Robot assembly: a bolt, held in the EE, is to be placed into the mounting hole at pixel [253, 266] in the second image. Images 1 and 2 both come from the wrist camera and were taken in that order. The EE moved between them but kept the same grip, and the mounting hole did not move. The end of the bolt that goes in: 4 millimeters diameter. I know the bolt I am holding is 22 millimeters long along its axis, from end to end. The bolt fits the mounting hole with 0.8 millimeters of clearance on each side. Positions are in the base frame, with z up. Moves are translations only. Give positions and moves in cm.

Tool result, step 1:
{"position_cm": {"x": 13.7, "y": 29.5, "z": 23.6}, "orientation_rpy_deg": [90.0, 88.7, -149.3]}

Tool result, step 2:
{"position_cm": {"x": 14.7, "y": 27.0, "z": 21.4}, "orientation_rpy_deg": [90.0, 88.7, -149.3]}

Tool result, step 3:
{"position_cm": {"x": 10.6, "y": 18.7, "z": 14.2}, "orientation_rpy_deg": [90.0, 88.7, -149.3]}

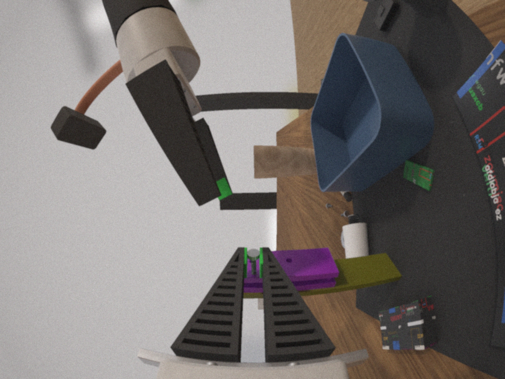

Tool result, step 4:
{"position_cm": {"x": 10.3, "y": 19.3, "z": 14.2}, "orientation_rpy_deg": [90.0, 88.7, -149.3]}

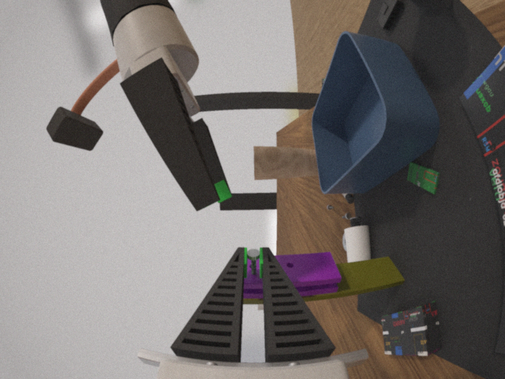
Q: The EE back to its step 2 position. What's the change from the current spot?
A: {"x": 4.4, "y": 7.7, "z": 7.2}

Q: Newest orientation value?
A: [90.0, 88.7, -149.3]
